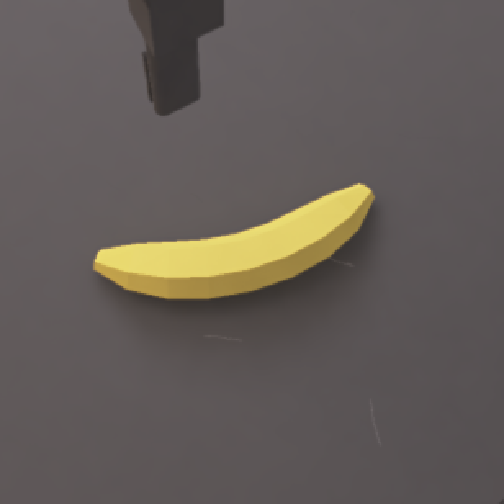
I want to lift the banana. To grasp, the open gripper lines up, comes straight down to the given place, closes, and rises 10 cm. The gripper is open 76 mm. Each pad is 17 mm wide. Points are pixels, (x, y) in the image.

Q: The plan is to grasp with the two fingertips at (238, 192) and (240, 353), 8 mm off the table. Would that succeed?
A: Yes.
